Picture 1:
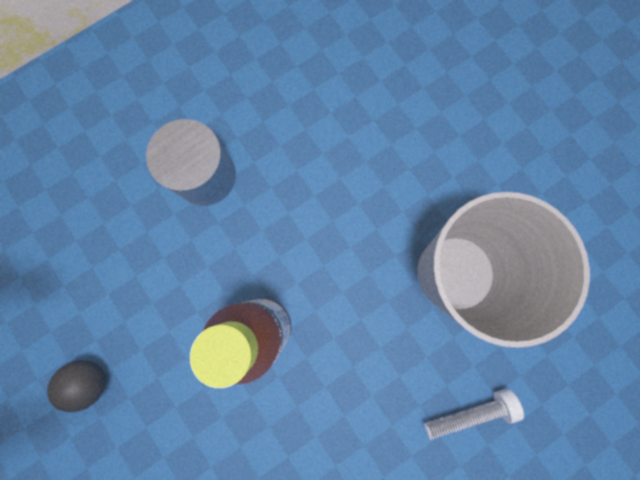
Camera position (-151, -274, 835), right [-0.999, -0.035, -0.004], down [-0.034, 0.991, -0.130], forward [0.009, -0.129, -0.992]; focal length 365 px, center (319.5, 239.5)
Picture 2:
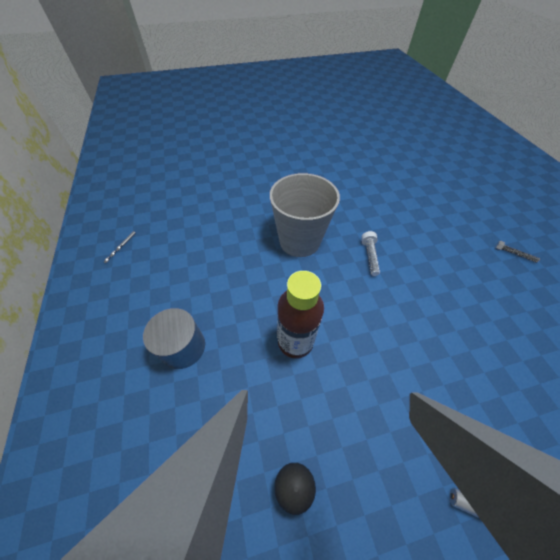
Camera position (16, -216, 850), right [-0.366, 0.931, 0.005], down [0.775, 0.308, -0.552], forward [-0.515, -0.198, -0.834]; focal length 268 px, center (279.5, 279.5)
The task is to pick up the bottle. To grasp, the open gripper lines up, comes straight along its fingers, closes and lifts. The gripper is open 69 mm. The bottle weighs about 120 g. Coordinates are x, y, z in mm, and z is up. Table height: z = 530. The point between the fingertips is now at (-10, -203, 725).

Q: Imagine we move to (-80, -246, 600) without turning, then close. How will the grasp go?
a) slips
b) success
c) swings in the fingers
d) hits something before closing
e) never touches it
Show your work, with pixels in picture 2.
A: Open fingertips: (250, 334) and (320, 335)
Their height above the table: 70 mm
Way in: clear.
The fingers overlap it by 12 mm from their tips.
They meet a corner or a slope.
That's too steep for friction to hold.
Answer: a
